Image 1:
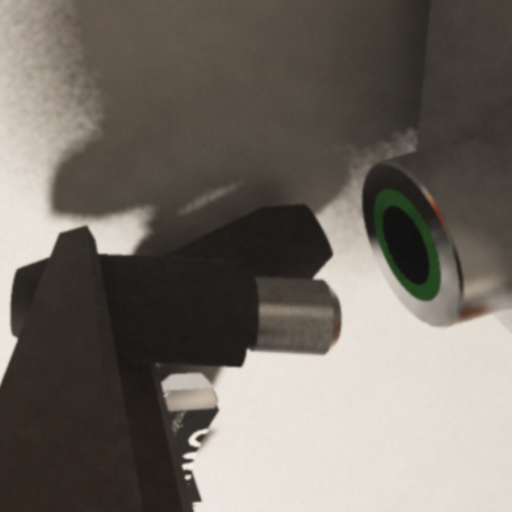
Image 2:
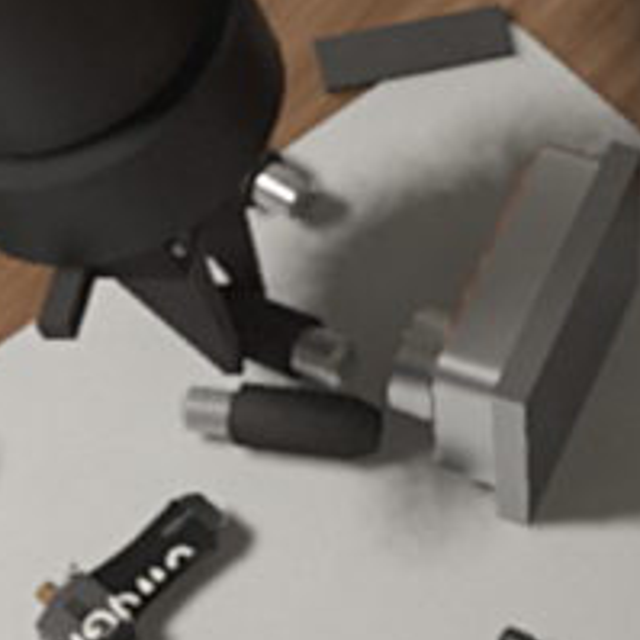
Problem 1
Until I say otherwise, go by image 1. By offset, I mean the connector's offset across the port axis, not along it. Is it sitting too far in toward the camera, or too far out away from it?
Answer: Too far out away from it

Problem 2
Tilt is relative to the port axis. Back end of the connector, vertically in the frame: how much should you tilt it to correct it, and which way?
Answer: 19.4°, down

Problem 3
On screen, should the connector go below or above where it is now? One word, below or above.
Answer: above

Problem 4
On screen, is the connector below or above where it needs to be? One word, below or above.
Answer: below

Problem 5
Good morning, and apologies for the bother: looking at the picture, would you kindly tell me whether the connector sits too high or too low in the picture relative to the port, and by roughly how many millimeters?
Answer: Too low, by 7.1 mm
